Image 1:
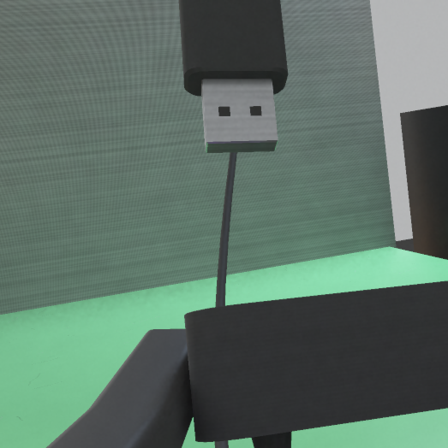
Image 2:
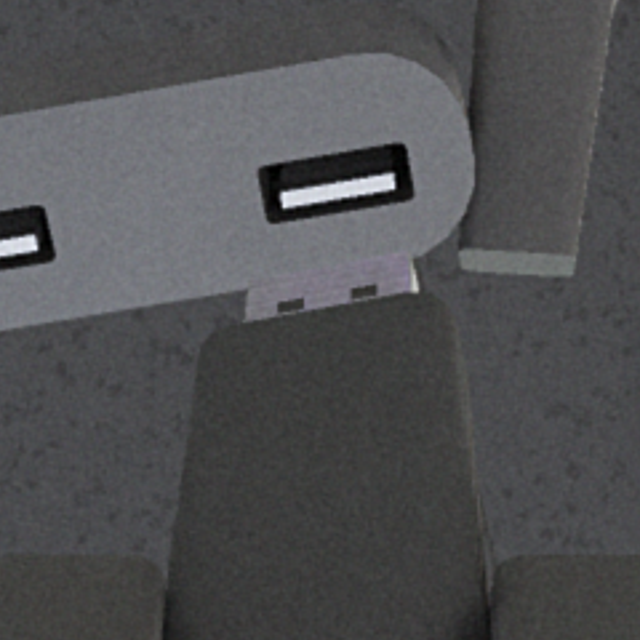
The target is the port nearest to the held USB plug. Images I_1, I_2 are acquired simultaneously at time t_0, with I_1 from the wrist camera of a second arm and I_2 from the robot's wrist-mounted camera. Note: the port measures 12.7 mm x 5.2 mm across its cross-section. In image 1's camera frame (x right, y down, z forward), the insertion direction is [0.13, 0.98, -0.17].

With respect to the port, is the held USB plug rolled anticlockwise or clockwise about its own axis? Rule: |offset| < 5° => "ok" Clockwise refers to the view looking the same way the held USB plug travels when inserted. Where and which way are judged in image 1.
ok

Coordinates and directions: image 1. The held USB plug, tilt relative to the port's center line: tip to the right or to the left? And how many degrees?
Left, 1°

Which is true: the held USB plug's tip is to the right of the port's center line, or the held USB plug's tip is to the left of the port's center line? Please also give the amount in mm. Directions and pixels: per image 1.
Right, 0.2 mm

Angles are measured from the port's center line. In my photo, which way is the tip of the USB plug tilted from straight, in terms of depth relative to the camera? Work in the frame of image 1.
Toward the camera

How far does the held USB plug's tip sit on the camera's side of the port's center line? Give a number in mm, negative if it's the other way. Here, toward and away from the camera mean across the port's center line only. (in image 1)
0.1
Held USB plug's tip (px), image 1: (241, 147)
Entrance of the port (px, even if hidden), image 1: (257, 307)
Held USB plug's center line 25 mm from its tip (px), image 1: (230, 18)
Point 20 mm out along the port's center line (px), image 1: (245, 189)
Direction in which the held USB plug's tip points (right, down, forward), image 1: [0.12, 0.96, -0.27]
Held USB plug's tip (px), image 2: (334, 292)
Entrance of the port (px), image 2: (336, 183)
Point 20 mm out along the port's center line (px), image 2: (337, 260)
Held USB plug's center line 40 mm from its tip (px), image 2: (328, 596)
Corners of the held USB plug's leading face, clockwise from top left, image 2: (247, 279), (409, 249), (421, 304), (261, 334)
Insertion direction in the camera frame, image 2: [0.01, -0.33, 0.95]
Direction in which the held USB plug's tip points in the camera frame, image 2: [0.02, -0.42, 0.91]
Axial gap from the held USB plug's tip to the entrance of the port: 27.3 mm
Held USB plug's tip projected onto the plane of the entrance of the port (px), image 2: (333, 182)
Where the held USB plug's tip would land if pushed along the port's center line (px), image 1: (259, 307)
